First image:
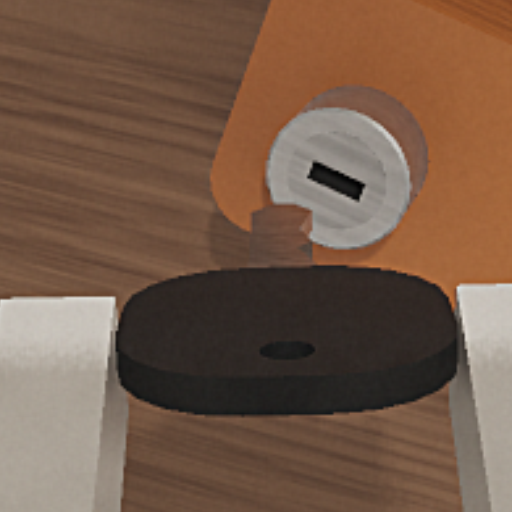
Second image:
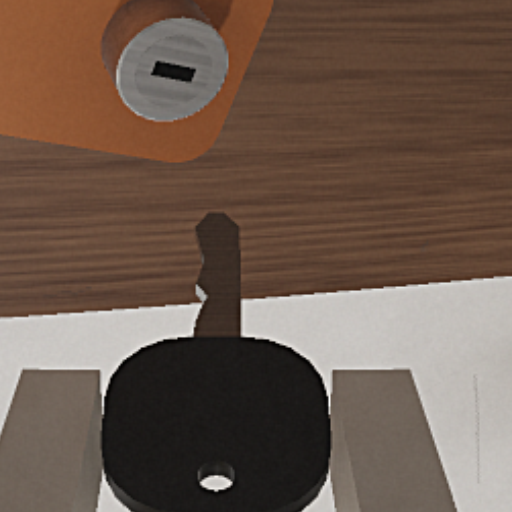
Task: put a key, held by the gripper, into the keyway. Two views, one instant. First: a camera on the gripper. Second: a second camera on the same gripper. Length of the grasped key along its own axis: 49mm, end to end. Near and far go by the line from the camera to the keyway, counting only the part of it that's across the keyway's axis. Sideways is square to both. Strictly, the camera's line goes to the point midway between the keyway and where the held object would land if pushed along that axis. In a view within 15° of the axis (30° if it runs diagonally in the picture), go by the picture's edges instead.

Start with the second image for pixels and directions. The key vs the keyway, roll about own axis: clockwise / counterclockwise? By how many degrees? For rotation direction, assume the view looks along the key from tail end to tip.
Counterclockwise, 23°

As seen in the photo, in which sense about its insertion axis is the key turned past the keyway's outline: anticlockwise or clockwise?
anticlockwise

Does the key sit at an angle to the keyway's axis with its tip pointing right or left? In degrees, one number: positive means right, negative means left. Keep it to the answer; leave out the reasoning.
19

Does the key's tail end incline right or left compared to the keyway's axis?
Left

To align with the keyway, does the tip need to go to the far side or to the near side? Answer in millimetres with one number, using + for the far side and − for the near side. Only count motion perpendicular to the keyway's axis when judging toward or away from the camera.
-5
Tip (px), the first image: x=283, y=212
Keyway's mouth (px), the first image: x=336, y=180
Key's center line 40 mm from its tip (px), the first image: x=287, y=352
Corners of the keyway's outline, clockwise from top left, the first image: x=314, y=160, x=365, y=183, x=358, y=201, x=307, y=177
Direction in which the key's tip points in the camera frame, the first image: [0.05, -0.26, 0.97]
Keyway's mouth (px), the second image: x=173, y=71
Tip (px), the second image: x=216, y=217
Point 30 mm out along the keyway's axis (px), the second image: x=238, y=177
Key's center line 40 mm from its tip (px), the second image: x=216, y=457
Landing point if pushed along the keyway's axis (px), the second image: x=158, y=112
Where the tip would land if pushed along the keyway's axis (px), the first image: x=357, y=128

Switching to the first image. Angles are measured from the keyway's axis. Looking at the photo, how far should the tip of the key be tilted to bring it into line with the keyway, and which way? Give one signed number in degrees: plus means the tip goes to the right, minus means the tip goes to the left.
18°

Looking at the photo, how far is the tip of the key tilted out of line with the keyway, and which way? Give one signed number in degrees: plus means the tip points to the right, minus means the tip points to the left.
-18°
